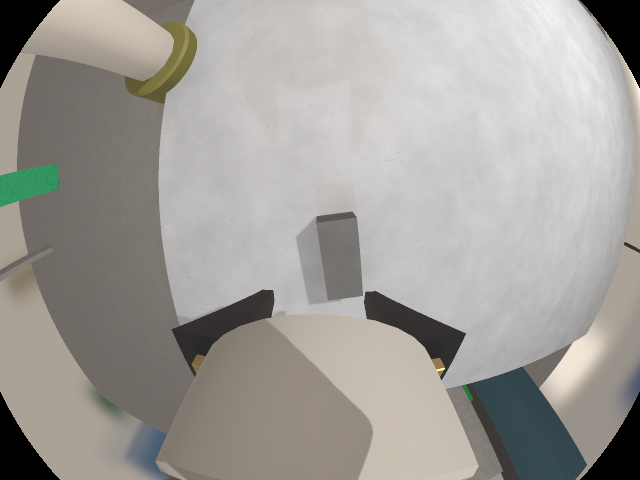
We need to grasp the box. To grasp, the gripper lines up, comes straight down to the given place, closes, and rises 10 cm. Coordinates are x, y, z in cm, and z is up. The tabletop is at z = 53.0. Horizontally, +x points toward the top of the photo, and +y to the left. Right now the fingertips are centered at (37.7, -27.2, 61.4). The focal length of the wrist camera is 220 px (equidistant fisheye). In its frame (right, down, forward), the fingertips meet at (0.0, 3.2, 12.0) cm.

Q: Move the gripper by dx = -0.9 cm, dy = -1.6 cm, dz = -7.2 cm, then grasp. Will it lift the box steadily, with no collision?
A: Yes
